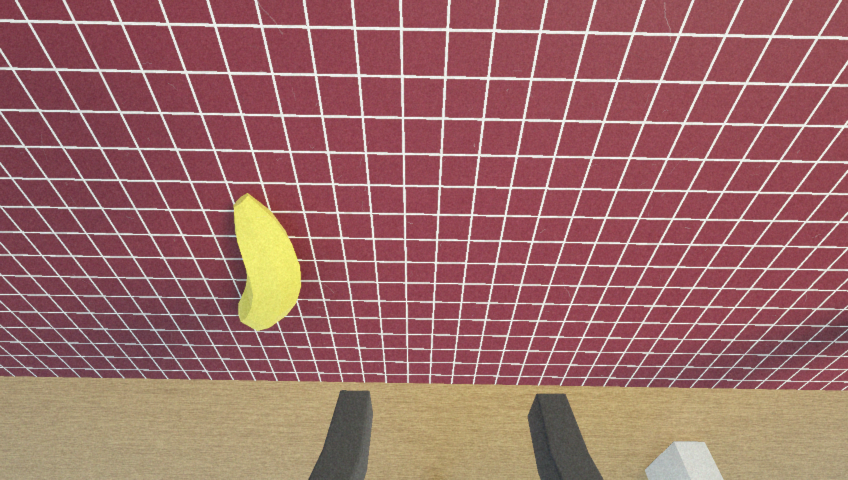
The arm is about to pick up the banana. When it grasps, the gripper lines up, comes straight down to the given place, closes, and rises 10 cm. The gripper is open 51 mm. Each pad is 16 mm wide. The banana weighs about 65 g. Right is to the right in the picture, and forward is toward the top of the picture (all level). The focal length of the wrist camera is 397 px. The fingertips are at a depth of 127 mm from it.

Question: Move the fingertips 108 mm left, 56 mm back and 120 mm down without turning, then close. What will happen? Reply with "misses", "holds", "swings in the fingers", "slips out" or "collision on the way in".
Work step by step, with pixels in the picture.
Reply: Open fingertips: (231, 263) and (310, 264)
Their height above the table: 13 mm
Way in: clear.
The fingers overlap it by 17 mm from their tips.
Width at the pads: 35 mm
Once gripped, the pads press on it about 5° from head-on.
Weight: about 65 g
Center of mass: (266, 278), 15 mm horizontally from the middle of where it's gripped
The pads can hold that.
Answer: holds
